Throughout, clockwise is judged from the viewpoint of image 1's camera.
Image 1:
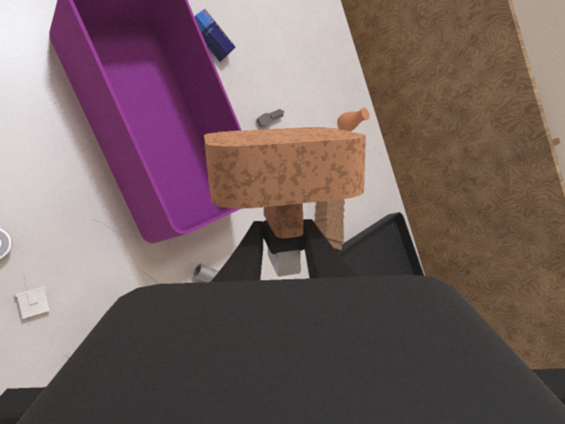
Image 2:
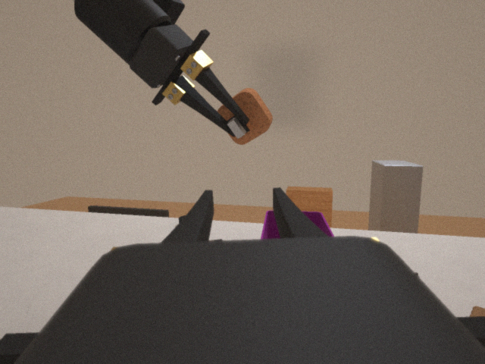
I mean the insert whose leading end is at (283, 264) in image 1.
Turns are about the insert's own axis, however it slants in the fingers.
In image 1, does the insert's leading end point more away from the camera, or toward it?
away
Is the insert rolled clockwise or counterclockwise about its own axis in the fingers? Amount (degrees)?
counterclockwise, 12 degrees
